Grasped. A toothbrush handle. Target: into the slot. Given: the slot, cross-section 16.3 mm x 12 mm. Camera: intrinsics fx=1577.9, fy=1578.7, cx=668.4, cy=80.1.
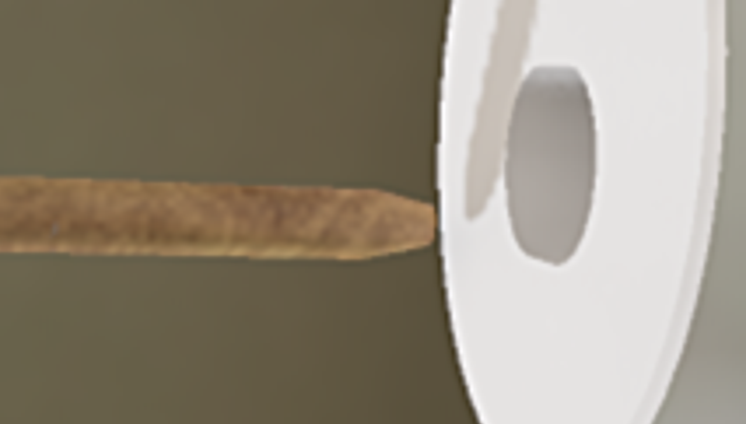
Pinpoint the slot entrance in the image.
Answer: (547, 162)
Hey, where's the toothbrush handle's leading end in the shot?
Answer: (426, 226)
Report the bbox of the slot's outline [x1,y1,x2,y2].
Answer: [504, 64, 597, 265]
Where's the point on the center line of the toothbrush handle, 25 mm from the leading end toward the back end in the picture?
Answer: (33, 215)
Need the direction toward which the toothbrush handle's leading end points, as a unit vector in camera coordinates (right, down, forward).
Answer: [0.92, 0.06, 0.38]
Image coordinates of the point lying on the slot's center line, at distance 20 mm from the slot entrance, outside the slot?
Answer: (207, 147)
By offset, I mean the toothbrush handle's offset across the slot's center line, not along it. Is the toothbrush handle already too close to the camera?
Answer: No
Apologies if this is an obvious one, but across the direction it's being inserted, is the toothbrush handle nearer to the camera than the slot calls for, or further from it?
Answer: further
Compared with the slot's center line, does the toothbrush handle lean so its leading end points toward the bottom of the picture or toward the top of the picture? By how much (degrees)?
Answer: 0.0 degrees
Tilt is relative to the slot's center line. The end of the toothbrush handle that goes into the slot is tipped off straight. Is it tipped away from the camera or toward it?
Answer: toward
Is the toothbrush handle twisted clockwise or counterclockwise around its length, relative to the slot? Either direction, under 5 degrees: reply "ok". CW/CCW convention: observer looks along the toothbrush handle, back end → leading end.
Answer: Counterclockwise
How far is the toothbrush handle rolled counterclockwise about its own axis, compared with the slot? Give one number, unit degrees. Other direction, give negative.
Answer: 12.1
